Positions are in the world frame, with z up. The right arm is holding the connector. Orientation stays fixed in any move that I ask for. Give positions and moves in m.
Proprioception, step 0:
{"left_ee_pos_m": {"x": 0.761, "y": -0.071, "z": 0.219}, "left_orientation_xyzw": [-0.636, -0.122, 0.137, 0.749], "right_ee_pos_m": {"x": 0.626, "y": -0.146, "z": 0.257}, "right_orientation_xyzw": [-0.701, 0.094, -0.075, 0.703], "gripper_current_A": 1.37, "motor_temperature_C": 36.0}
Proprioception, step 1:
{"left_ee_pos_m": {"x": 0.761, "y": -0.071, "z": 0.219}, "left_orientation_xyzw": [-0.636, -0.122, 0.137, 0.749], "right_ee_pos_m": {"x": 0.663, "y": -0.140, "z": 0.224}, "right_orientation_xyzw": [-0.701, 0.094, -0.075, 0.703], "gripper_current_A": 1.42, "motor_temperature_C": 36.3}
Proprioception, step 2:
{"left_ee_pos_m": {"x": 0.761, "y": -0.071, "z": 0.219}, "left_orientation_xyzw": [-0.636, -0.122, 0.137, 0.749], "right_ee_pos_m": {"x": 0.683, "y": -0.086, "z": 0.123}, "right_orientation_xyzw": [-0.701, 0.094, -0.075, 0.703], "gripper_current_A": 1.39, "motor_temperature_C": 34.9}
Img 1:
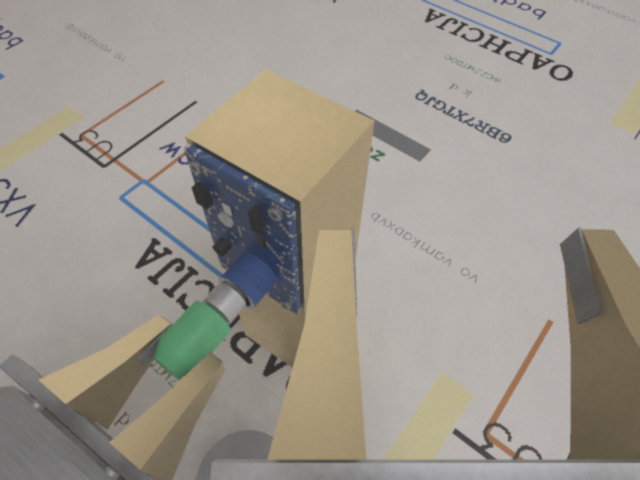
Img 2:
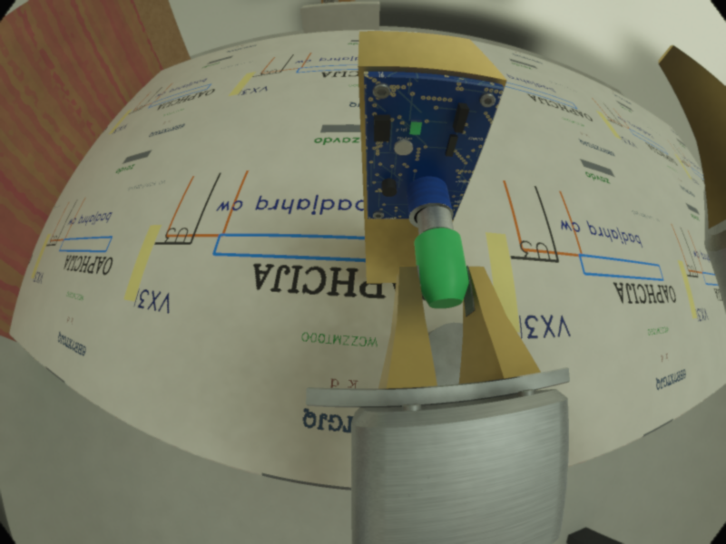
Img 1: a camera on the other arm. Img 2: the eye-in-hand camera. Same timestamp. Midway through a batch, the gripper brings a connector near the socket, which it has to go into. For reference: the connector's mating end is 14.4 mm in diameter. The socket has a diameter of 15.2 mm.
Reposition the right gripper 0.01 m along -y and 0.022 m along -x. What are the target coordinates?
{"x": 0.661, "y": -0.096, "z": 0.123}
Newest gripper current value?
1.39 A
